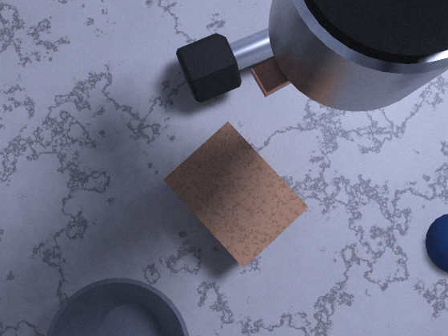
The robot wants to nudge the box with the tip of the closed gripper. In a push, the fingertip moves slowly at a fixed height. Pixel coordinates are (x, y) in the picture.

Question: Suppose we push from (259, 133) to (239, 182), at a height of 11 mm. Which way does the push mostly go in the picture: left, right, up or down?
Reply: down

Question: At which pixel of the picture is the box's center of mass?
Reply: (235, 194)

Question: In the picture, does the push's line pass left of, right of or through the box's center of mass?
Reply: Through it

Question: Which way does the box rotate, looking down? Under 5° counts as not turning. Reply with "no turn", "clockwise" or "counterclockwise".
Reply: no turn
